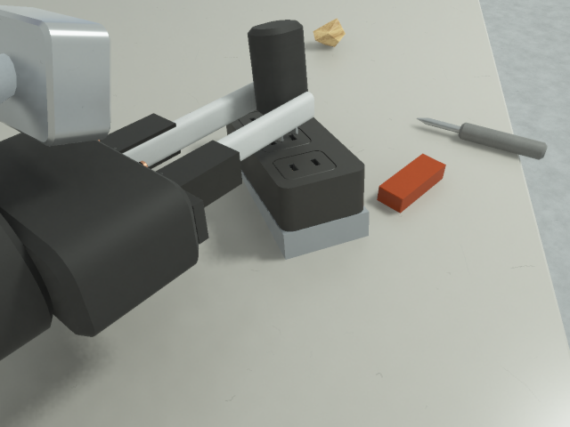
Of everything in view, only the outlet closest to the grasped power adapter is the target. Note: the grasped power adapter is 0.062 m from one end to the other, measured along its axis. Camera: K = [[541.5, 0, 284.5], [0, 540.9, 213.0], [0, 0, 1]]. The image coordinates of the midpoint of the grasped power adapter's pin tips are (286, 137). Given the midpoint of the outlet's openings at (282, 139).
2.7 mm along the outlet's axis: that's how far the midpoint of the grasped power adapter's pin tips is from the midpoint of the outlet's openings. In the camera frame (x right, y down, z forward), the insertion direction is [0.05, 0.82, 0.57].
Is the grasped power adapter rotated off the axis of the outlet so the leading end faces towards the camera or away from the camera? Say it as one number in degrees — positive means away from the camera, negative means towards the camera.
-6.3
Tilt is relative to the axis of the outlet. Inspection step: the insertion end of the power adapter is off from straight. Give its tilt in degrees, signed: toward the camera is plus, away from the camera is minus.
6.3°
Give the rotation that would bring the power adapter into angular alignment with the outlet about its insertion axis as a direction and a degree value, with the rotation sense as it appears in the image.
clockwise 27.8 deg
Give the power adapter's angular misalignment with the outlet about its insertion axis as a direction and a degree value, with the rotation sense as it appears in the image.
anticlockwise 27.8 deg
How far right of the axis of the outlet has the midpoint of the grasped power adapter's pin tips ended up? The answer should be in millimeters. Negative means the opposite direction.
2.4
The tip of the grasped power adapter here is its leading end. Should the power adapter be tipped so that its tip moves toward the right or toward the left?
Its tip should move toward the left.
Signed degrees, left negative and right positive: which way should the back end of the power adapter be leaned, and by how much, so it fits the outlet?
+2.1°
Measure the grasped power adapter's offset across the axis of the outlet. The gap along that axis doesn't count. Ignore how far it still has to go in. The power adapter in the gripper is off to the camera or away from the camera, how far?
To the camera, 3.0 mm.
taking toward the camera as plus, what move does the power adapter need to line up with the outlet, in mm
-3.0 mm
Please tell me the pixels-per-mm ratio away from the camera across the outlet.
0.8
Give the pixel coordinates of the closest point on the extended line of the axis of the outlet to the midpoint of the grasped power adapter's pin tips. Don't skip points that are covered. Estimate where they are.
(281, 135)
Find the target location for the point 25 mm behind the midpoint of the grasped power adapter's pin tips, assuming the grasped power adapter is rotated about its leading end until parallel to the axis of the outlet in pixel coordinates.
(283, 96)
